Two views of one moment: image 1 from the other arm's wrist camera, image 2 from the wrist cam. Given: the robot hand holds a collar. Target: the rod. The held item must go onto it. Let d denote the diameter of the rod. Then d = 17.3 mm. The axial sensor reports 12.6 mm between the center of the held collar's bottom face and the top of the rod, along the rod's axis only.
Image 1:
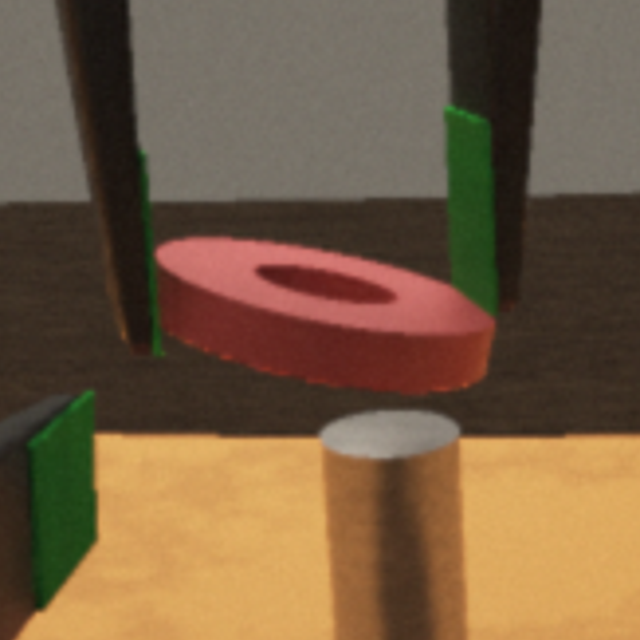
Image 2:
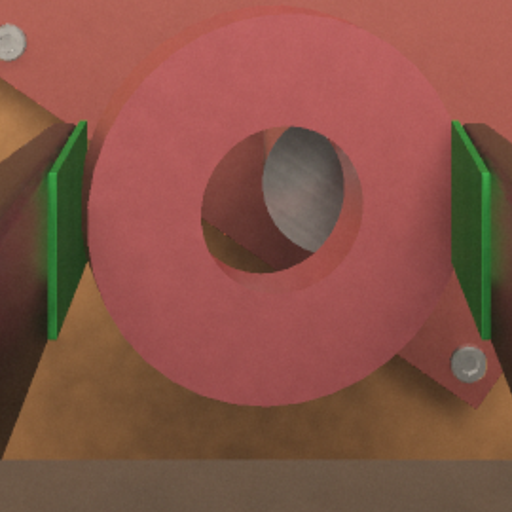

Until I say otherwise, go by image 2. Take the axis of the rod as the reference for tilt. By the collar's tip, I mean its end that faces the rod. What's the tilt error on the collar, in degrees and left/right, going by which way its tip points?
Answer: 14° left
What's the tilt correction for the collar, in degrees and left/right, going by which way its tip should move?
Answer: 14° right
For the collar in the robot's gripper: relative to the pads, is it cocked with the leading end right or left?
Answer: Left
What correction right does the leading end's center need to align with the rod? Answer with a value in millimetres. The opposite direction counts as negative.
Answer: 8.0
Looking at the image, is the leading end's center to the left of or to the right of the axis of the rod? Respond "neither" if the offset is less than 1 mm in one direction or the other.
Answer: Left
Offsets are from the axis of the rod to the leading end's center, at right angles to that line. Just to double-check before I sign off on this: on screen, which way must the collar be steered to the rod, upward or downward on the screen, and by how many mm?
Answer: Downward, 2.1 mm
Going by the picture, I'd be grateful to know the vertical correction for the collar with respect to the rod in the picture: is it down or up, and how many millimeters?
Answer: Down, 2.1 mm
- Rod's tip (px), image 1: x=389, y=433
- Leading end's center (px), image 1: x=315, y=338
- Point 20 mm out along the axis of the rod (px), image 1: x=381, y=275
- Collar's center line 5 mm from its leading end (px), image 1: x=323, y=298
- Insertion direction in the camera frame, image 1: [0.04, 0.99, 0.11]
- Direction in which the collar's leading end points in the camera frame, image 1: [-0.20, 0.98, 0.04]
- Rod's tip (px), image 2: x=335, y=183
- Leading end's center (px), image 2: x=267, y=192
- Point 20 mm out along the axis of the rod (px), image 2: x=343, y=231
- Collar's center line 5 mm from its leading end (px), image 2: x=278, y=205
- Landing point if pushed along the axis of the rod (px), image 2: x=267, y=165
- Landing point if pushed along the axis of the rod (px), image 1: x=322, y=436
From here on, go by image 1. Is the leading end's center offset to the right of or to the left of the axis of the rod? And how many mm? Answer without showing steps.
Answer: 8.3 mm left
